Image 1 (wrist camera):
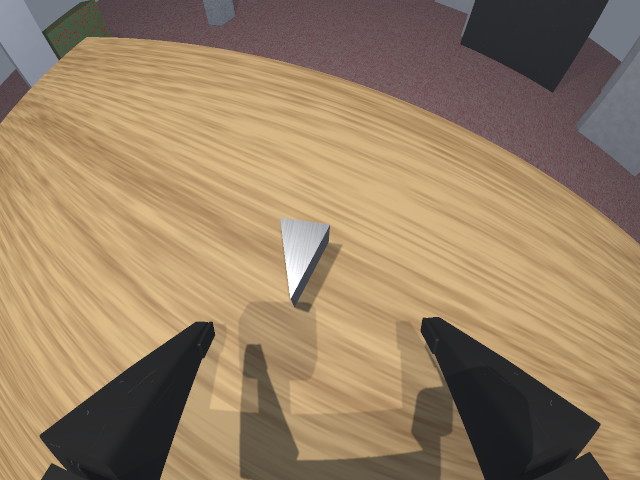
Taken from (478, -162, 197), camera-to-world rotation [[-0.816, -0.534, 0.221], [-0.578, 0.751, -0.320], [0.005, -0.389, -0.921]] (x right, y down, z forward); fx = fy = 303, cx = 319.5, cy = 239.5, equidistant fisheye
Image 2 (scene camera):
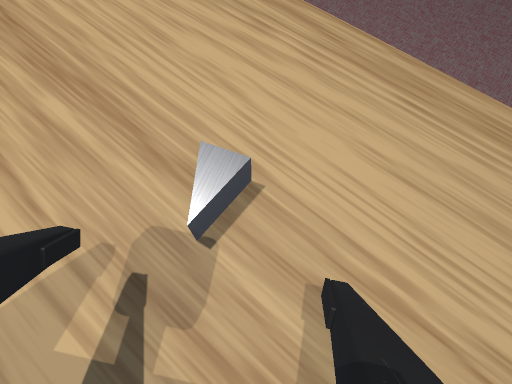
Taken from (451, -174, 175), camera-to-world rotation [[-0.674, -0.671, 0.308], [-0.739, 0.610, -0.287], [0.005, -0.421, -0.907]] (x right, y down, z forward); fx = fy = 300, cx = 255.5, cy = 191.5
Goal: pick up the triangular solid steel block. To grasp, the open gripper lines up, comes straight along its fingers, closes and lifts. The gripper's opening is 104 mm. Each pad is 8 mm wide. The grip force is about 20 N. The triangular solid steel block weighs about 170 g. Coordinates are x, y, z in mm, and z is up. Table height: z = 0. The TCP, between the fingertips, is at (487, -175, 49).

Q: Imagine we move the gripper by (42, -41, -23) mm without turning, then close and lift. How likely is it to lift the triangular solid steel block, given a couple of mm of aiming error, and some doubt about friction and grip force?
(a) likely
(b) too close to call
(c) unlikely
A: b

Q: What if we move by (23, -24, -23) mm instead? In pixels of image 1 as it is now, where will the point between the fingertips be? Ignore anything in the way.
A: (310, 277)

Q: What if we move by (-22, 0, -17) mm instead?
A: (351, 355)

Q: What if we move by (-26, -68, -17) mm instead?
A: (419, 260)

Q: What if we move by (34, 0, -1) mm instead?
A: (263, 290)
